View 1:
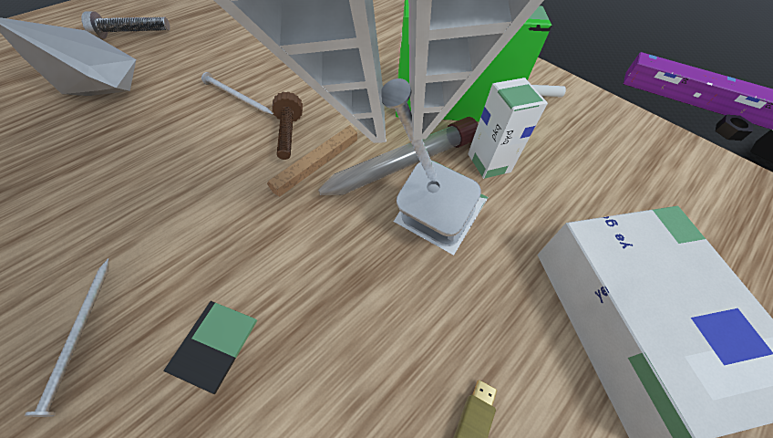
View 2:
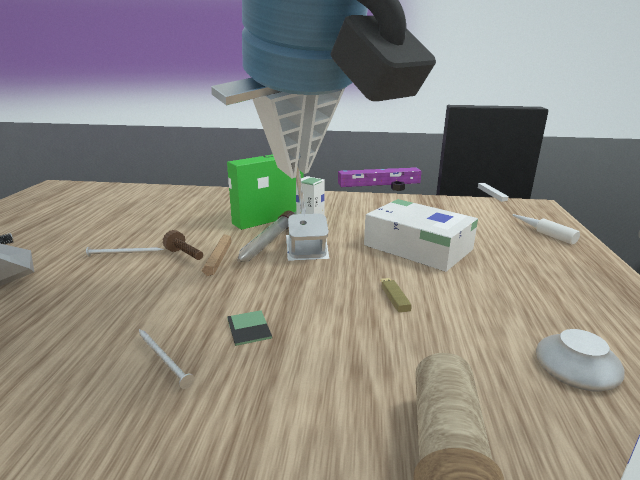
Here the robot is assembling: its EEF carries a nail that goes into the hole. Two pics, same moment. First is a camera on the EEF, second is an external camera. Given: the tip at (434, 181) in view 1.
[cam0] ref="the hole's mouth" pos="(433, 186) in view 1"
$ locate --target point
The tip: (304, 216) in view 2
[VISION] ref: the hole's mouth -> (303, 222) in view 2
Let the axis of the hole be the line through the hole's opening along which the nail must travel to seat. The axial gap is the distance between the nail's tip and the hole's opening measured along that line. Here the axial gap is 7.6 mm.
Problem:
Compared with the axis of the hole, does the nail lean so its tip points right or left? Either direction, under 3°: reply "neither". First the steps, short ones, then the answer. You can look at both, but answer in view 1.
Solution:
Tip at (434, 181)
50 mm back along its center line: (408, 121)
If it were straight, that would be at (433, 118)
The difference has a component of 25.4 px left
At about 3.23 px/mm, that's 25.4 / 3.23 = 7.9 mm
Its rear end leans asin(7.9 / 50) = 9° that way, so its tip points right
Answer: right

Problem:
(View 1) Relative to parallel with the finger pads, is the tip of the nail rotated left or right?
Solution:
right
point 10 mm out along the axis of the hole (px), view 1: (433, 178)
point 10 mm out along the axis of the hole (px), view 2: (303, 214)
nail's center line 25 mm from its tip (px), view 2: (300, 195)
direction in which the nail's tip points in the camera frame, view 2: [0.08, 0.65, 0.76]
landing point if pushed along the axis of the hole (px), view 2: (304, 222)
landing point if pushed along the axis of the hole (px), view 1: (434, 187)

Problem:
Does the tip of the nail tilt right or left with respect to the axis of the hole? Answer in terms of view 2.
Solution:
right

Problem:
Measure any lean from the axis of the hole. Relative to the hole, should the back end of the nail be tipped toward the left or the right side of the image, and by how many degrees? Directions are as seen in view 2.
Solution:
Toward the right side, 7 degrees
